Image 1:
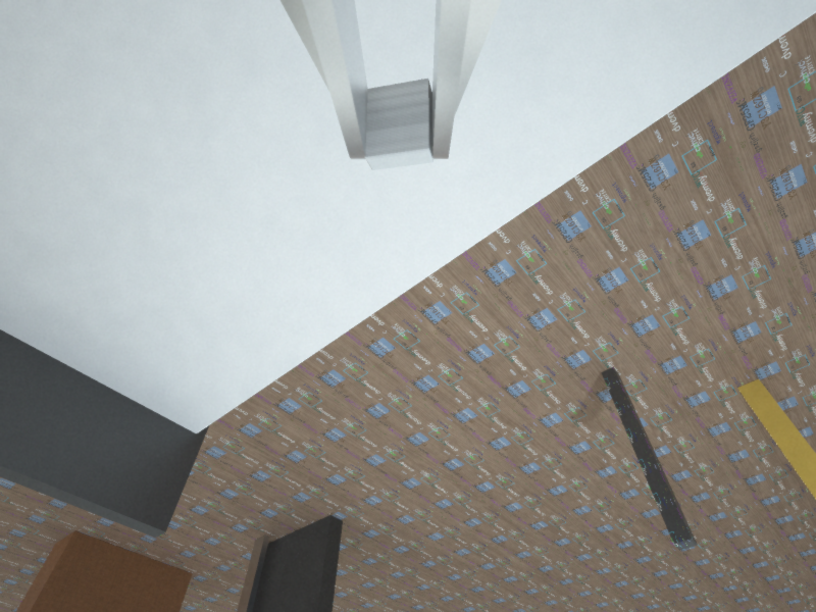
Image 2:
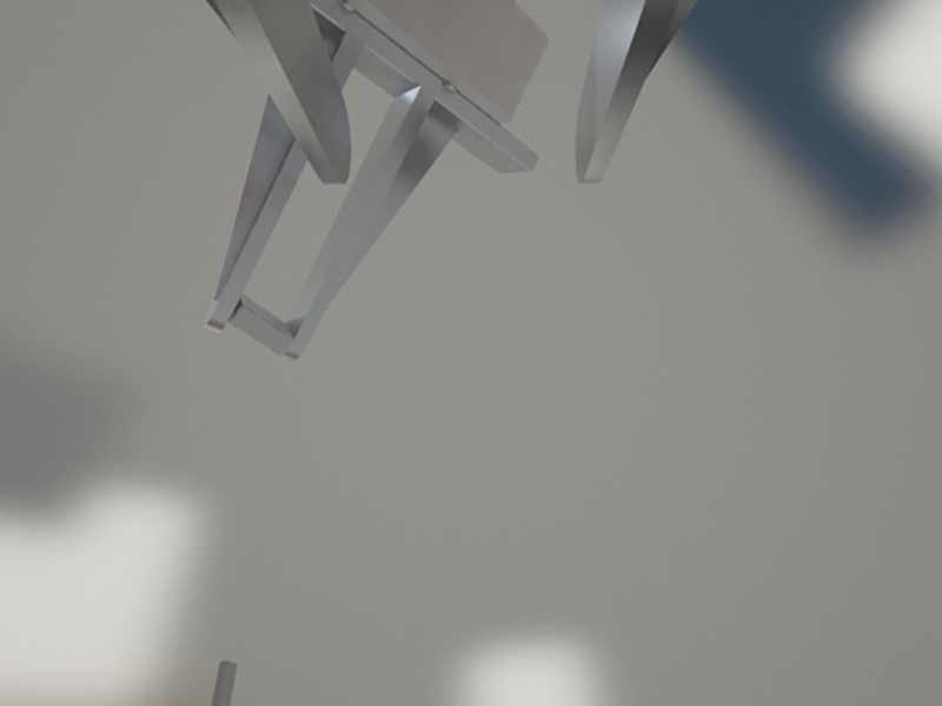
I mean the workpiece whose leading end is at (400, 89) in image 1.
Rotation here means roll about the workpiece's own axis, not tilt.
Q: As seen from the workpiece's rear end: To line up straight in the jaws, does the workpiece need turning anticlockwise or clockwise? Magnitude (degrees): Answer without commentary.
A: 12° clockwise
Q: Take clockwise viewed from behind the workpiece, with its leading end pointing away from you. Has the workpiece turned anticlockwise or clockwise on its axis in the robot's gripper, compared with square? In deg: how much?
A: 12° anticlockwise
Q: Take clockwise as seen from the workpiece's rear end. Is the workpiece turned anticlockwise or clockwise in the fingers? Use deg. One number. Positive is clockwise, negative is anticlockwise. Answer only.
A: -12
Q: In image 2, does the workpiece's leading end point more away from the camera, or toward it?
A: toward
